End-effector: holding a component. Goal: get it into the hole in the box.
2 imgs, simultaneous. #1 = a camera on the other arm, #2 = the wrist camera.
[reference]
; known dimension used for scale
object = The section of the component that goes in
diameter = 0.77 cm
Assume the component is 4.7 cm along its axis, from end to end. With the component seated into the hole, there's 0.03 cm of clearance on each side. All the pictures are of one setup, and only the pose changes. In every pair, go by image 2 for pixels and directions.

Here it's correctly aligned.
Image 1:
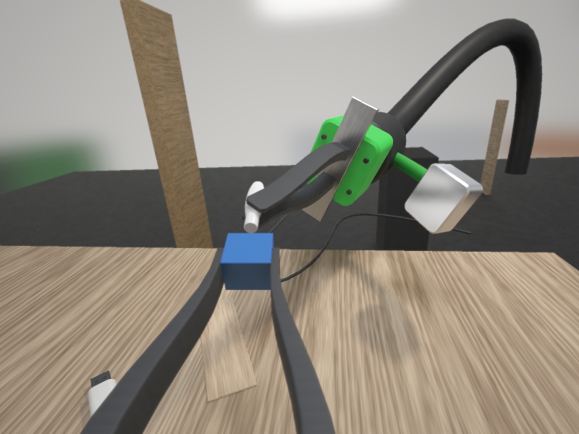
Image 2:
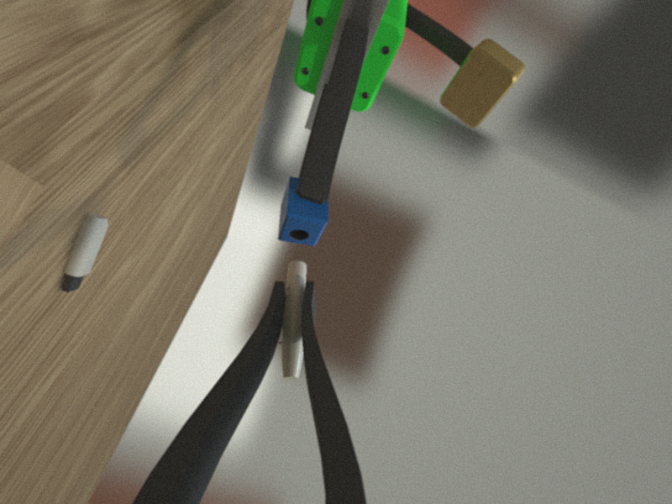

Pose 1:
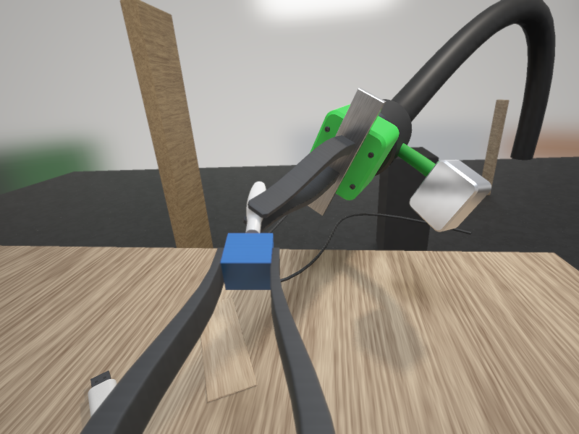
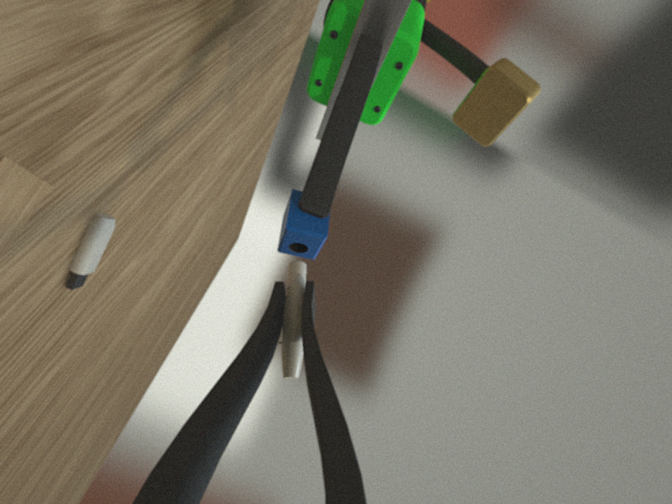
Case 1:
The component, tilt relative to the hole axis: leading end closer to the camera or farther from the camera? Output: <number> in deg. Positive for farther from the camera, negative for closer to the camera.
-1
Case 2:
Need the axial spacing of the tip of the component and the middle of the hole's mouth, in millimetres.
9 mm

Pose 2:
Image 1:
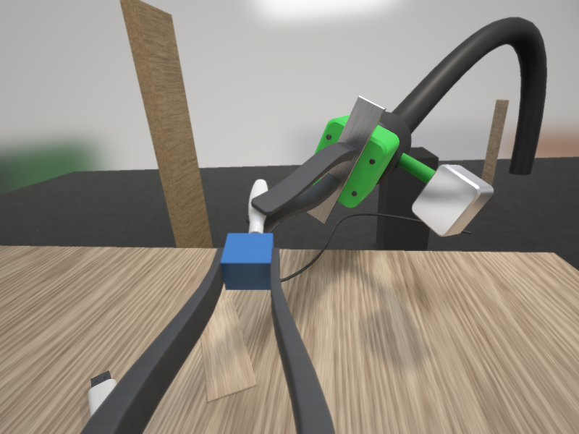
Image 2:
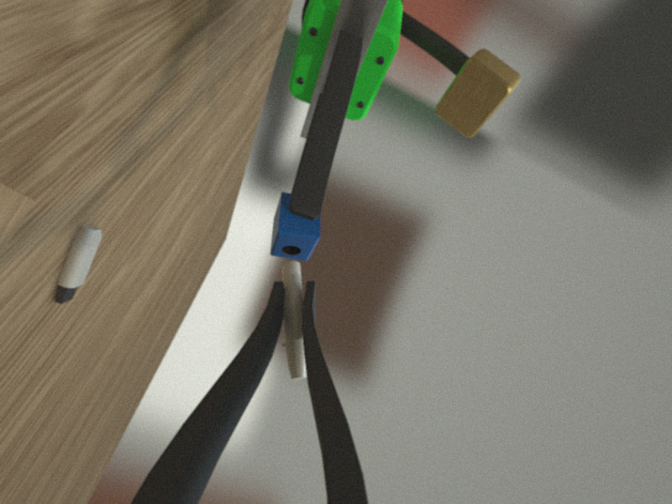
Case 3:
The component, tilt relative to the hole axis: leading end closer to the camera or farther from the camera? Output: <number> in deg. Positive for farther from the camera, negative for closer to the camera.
-2
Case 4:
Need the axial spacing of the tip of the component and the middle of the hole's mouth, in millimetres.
9 mm

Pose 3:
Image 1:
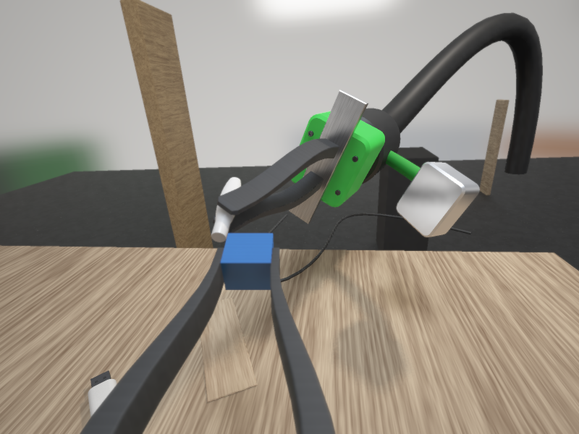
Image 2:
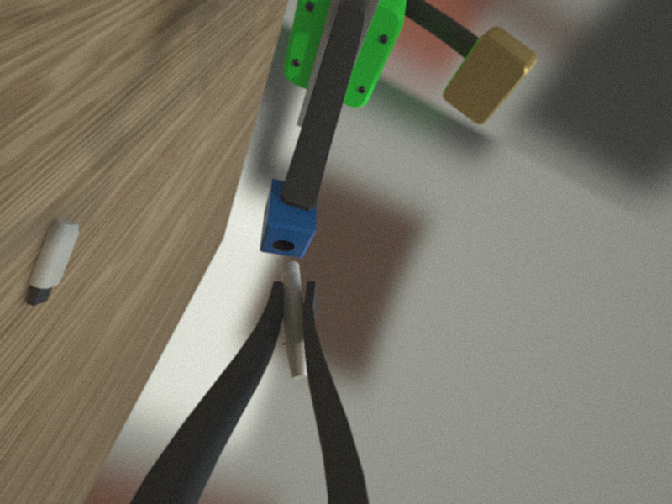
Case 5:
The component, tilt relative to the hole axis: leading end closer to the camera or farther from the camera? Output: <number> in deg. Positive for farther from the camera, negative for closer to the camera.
1
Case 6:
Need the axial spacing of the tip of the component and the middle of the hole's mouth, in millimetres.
1 mm

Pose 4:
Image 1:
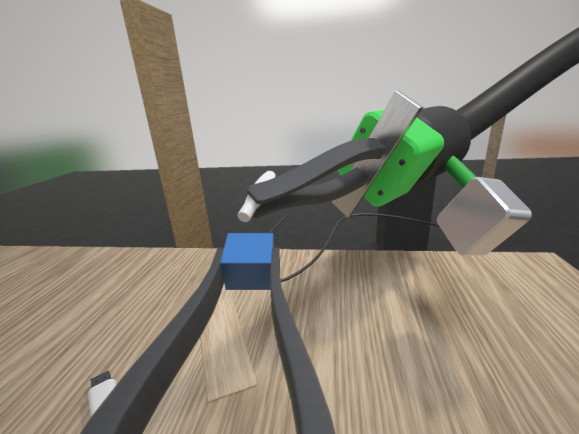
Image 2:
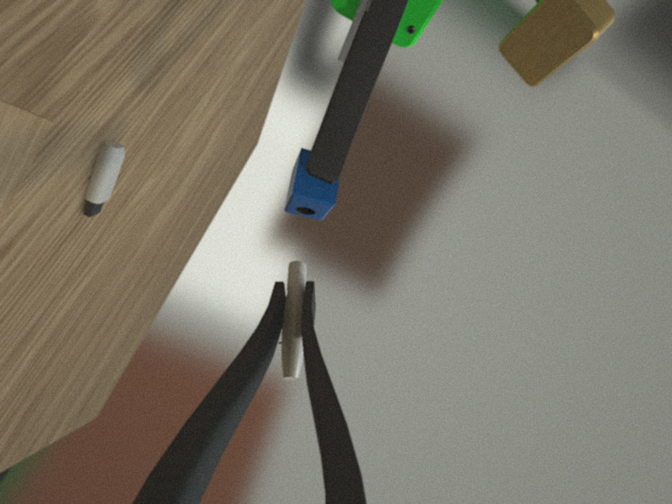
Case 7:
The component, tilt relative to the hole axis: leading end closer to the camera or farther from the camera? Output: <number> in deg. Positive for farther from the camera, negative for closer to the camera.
16
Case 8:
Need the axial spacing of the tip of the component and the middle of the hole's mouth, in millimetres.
23 mm
